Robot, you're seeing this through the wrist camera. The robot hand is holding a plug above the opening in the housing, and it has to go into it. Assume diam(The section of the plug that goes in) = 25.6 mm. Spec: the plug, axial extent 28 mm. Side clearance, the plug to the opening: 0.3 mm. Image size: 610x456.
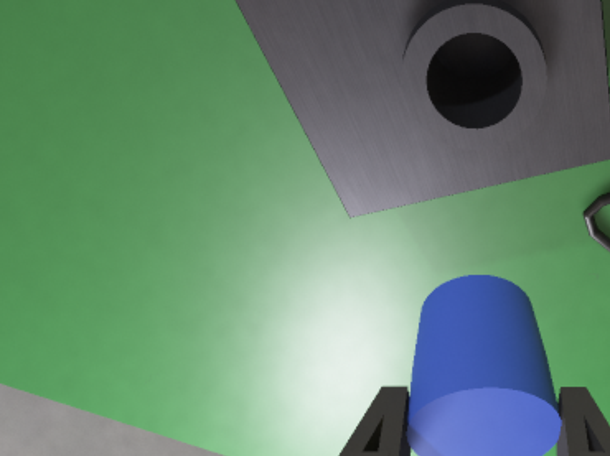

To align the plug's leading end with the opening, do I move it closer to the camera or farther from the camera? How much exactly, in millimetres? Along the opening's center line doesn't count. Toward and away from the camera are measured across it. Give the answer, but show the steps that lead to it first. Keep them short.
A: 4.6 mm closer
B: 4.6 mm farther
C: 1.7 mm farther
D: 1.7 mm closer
Leading end at (476,316), opening at (474,83)
Gap along the axis ≈ 82.2 mm
Pushed straight in, it lands at (474,100)
Its miss has a component of 16.6 px farther from the camera
Scale that way ≈ 3.58 px/mm
Offset = 16.6 / 3.58 = 4.6 mm
So: A
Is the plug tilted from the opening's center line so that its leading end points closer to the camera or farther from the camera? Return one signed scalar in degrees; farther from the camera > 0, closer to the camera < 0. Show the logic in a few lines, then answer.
If it were straight, the plug would be seen about 47° from end-on
It's seen about 46° from end-on
Its rear end leans 47 - 46 = 1° closer to the camera, so its leading end points farther from the camera
So: 1
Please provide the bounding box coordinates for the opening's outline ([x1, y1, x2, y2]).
[426, 33, 522, 128]
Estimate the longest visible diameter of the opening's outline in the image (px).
96 px
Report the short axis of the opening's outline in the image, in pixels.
95 px
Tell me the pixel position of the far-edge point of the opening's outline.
(474,128)
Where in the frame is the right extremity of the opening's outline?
(522,83)
